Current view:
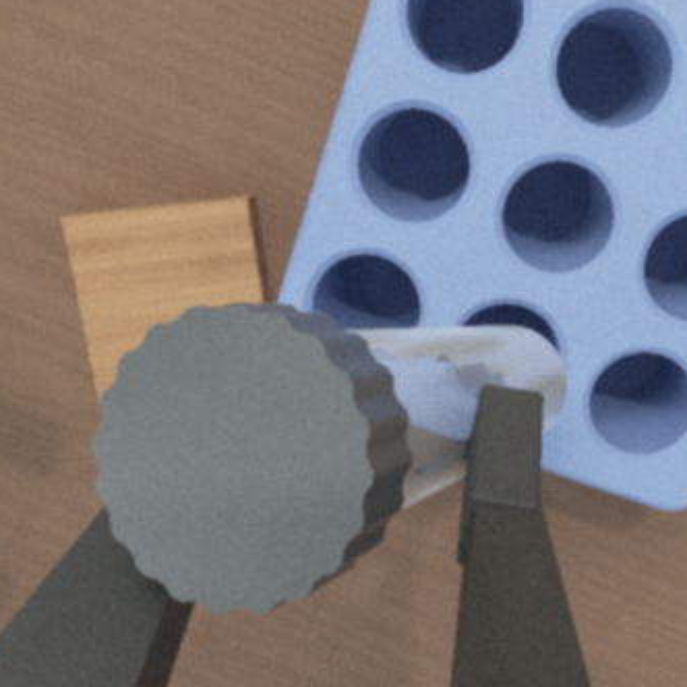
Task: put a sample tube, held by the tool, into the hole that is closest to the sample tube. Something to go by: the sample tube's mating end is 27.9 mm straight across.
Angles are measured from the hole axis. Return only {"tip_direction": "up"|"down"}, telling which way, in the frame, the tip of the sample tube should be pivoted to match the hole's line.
{"tip_direction": "up"}
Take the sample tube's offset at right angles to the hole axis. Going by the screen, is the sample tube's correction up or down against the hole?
The correction is down on the screen.
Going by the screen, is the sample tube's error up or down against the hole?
The error is up on the screen.
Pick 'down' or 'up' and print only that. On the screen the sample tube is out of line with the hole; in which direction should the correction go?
down
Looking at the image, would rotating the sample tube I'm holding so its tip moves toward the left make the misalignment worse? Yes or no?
No
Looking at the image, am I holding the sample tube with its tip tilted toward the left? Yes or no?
No
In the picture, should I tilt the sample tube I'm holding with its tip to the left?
Yes
